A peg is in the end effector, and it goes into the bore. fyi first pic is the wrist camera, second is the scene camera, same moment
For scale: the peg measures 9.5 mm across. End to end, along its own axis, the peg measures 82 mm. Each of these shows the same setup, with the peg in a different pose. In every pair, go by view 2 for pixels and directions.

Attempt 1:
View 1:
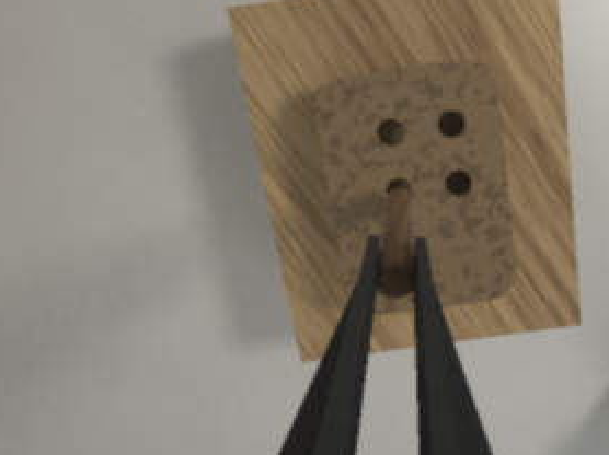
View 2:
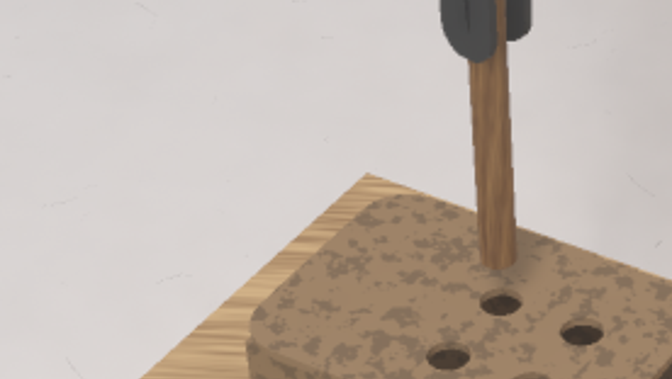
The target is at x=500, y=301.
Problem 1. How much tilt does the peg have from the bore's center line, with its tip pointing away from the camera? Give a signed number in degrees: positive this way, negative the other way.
0

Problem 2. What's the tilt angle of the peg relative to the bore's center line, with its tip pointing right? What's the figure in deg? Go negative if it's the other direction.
0

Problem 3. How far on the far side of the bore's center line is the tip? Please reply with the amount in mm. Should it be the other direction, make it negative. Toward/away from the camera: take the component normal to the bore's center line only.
0
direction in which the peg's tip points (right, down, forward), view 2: [-0.01, 0.80, 0.60]

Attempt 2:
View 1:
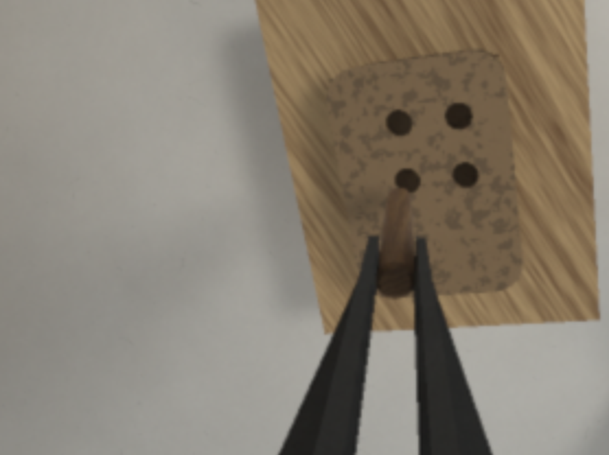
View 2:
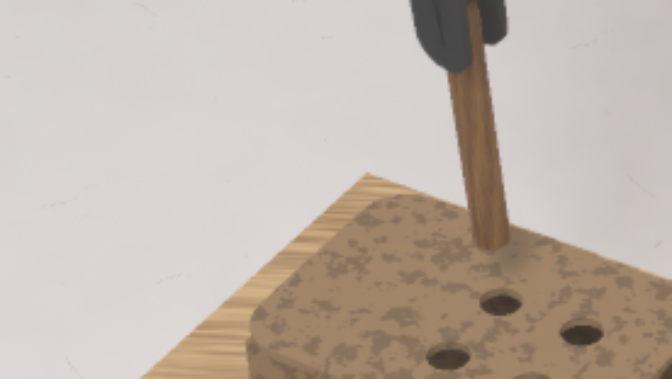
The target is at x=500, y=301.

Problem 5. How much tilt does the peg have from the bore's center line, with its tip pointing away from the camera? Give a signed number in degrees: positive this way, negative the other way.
9

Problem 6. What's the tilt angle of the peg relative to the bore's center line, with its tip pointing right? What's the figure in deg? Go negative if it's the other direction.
4

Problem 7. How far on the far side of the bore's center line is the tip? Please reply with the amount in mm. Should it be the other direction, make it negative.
1
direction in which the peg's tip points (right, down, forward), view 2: [0.04, 0.69, 0.73]

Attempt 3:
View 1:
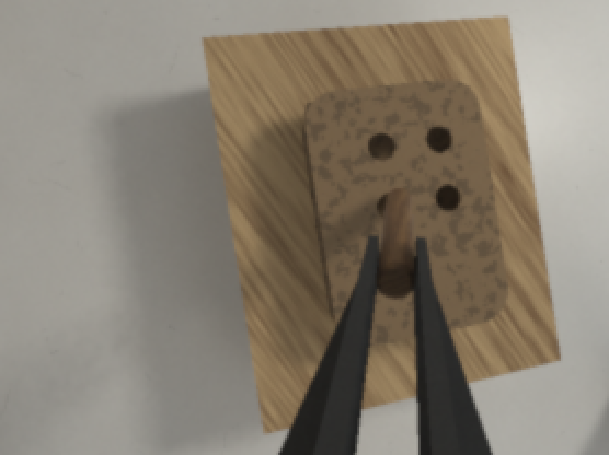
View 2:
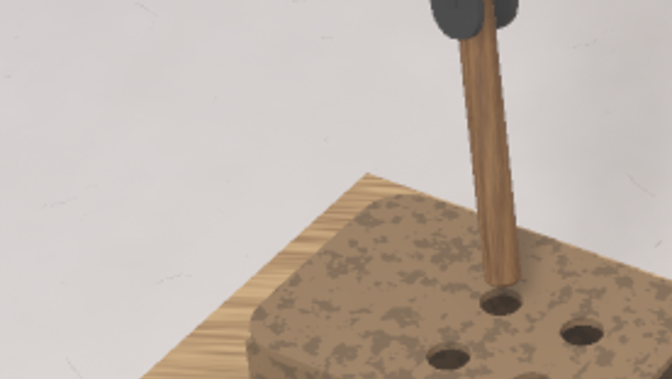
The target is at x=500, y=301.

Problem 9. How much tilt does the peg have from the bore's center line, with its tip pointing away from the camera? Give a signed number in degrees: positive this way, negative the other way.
-20

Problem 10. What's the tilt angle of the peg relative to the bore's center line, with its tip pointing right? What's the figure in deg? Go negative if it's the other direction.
3

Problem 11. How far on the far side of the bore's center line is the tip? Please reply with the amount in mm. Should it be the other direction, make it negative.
-3
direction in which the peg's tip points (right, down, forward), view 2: [0.08, 0.95, 0.30]

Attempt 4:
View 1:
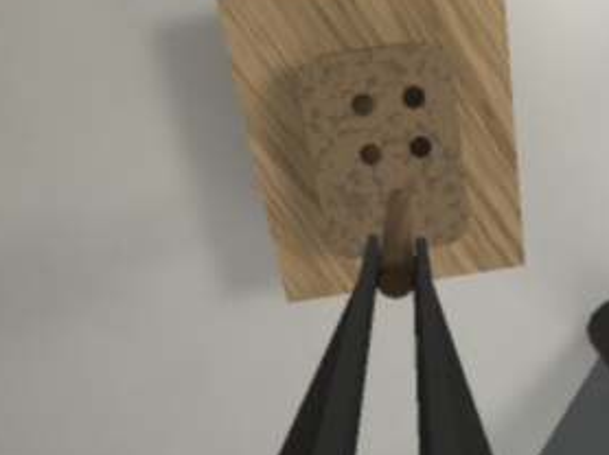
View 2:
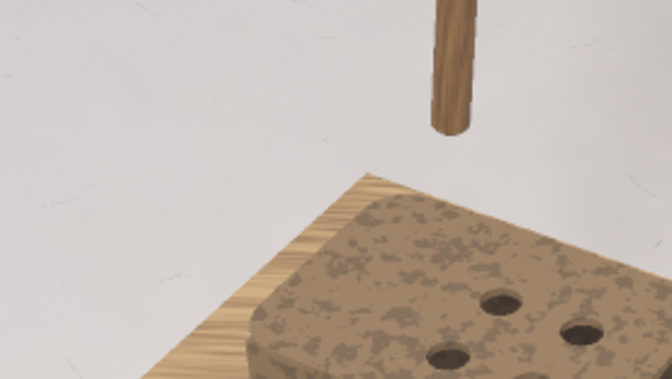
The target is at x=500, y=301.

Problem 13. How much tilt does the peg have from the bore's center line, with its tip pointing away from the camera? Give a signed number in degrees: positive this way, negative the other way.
0

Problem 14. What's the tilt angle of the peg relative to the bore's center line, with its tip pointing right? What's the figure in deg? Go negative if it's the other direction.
-5

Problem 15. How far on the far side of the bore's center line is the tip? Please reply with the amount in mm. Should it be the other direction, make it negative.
-5
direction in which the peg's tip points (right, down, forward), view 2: [-0.10, 0.80, 0.59]
